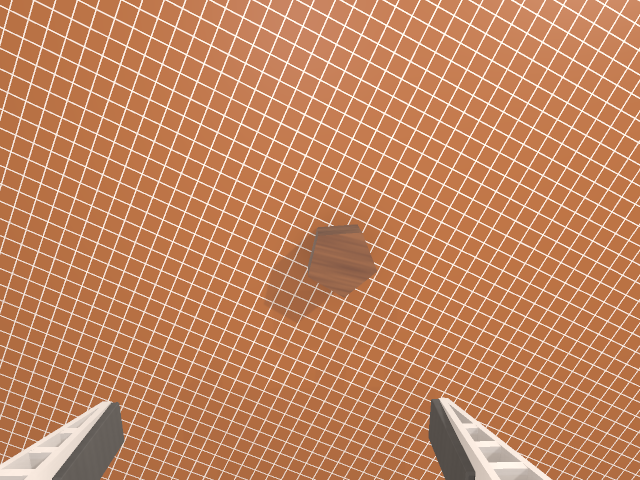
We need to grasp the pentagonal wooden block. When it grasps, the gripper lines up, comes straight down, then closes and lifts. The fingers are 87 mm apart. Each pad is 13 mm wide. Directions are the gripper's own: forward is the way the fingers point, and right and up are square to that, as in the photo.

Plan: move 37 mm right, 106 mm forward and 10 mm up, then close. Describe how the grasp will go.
It's held firmly, and lifts cleanly.

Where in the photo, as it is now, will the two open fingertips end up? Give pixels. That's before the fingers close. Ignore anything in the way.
[281, 270] and [440, 270]

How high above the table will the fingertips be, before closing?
6 mm

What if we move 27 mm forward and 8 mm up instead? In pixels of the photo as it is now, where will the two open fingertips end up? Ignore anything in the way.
[157, 345] and [407, 343]

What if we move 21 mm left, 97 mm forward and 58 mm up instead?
[159, 182] and [336, 182]
